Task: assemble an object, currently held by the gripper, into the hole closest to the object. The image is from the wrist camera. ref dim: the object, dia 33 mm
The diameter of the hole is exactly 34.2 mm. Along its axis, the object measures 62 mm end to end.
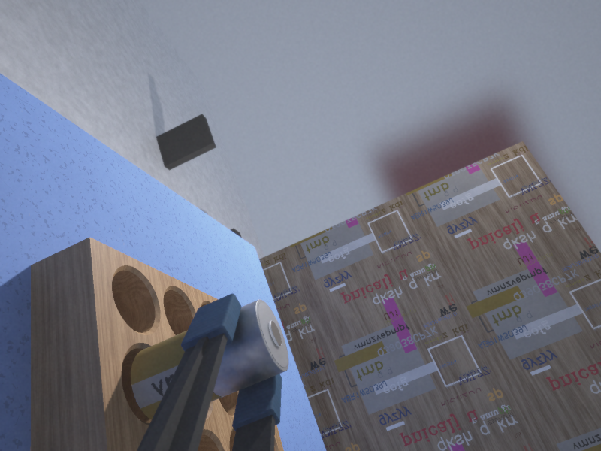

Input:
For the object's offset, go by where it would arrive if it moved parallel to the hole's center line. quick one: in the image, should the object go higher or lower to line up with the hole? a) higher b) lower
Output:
a

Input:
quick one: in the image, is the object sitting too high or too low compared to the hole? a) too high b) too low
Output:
b

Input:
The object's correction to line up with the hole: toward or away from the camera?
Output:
Away

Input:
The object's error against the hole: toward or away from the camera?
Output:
Toward
